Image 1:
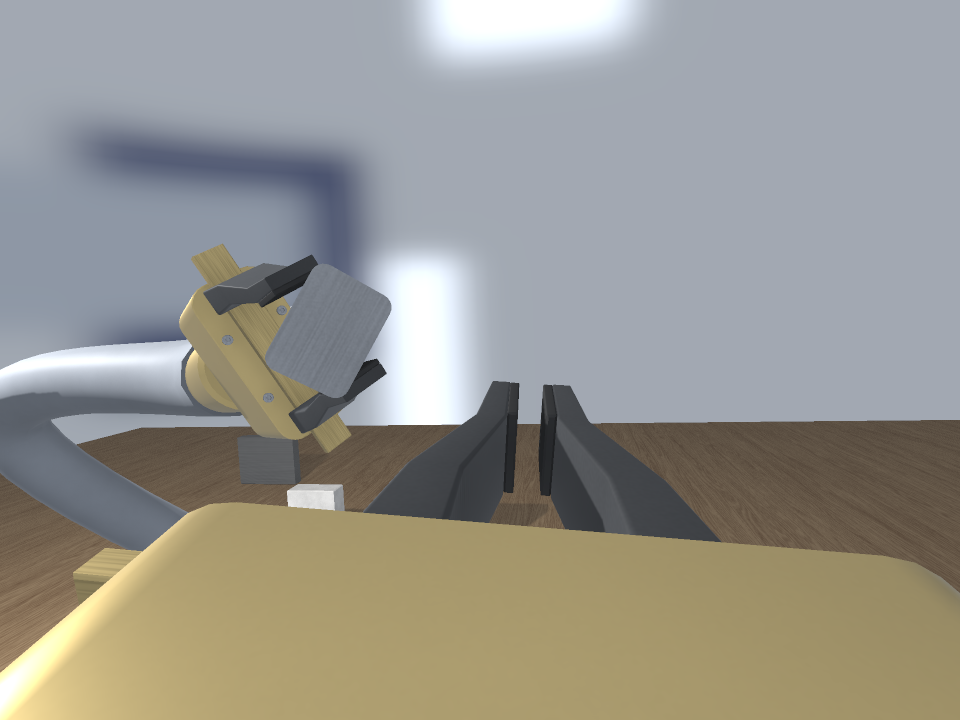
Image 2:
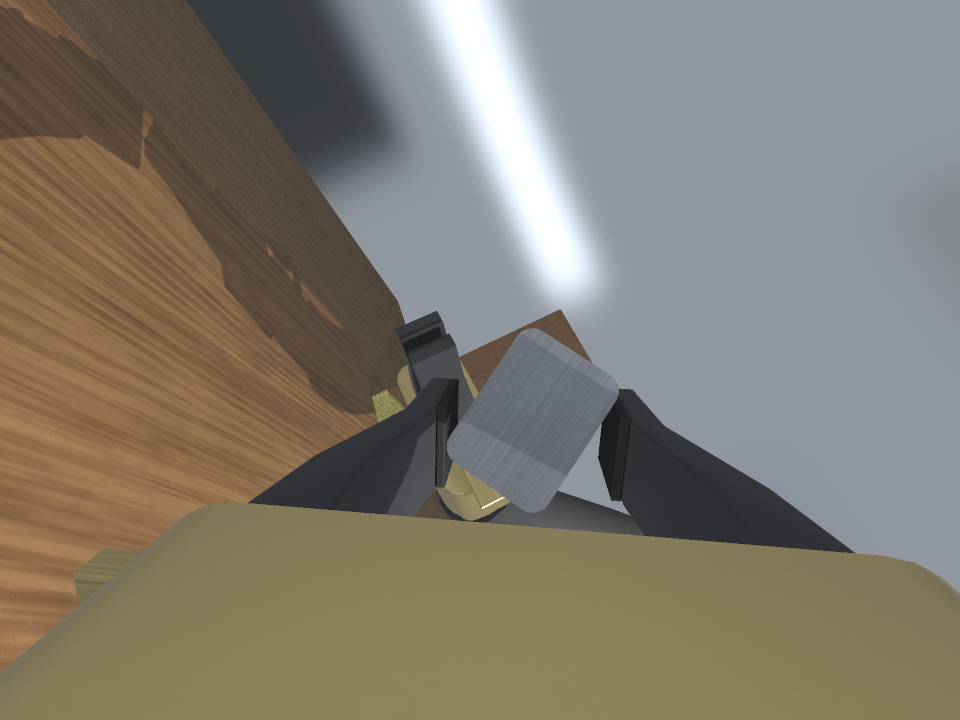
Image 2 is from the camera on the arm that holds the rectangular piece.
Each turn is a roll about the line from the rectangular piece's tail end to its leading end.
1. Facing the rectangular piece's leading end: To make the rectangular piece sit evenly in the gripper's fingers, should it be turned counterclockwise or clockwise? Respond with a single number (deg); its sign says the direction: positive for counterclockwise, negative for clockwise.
-30
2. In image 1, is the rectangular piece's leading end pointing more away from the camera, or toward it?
Toward
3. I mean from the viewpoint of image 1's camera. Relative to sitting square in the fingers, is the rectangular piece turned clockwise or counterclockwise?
Counterclockwise
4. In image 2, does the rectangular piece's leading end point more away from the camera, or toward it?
Away
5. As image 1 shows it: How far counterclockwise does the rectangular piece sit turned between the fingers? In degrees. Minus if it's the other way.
+30
